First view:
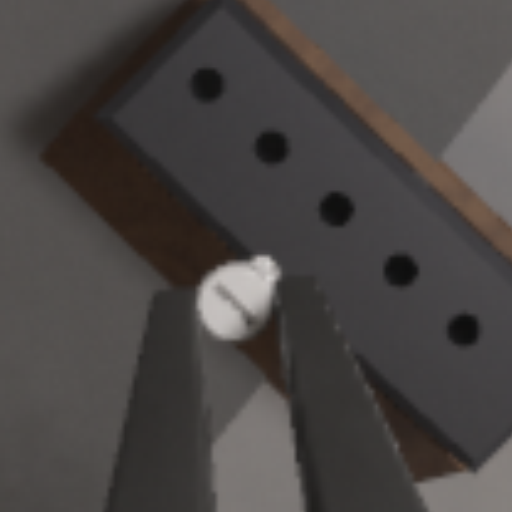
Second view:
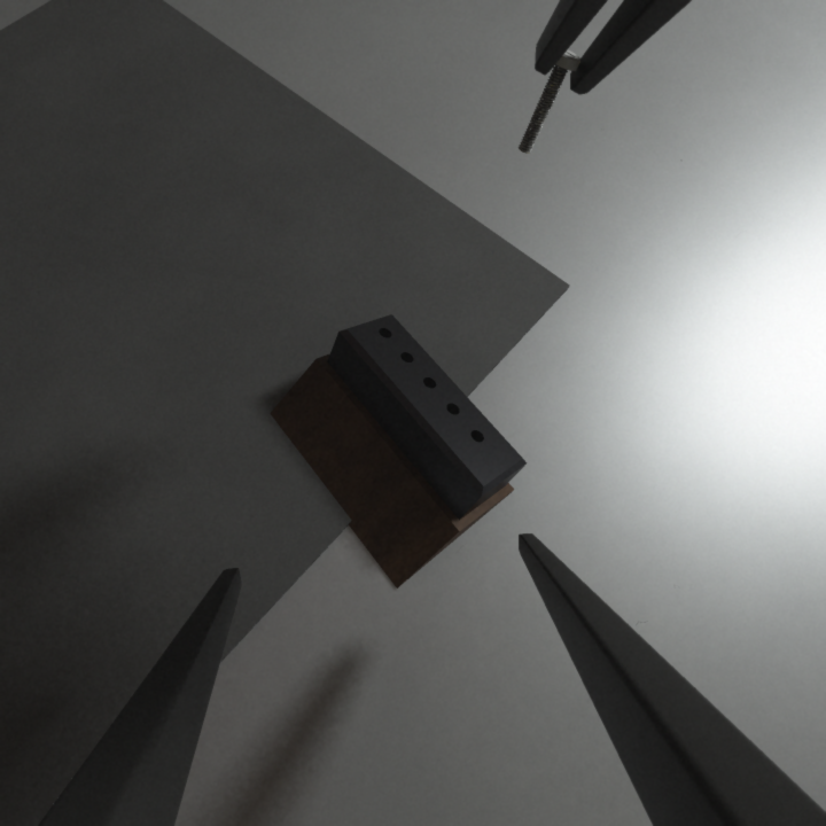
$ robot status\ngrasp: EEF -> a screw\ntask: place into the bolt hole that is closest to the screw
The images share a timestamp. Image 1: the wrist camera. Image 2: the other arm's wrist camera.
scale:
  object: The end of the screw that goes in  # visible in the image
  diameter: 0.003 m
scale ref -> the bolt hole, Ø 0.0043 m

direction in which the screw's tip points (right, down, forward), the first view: [0.04, 0.11, 0.99]
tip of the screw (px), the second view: [524, 150]
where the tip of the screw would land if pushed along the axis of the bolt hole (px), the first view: [275, 174]
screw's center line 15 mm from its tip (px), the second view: [557, 75]
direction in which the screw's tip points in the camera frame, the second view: [-0.31, 0.64, 0.70]
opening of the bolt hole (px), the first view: [271, 147]
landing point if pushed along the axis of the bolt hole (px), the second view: [407, 365]
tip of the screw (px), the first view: [260, 271]

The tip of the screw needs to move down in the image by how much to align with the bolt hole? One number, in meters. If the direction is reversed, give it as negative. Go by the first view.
-0.0033

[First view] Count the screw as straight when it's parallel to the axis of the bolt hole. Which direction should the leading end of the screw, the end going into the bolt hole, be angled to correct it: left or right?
left

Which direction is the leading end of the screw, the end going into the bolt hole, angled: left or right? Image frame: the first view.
right

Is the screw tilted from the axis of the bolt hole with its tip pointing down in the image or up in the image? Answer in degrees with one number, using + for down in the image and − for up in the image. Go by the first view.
3

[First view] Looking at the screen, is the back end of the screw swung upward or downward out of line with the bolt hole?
upward
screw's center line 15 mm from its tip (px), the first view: [240, 297]
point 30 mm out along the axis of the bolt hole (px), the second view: [446, 283]
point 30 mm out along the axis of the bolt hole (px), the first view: [265, 176]
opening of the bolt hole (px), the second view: [407, 357]

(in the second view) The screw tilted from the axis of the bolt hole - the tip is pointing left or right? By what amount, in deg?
right, 5°

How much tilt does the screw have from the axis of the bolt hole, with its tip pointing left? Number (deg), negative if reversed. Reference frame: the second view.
-5
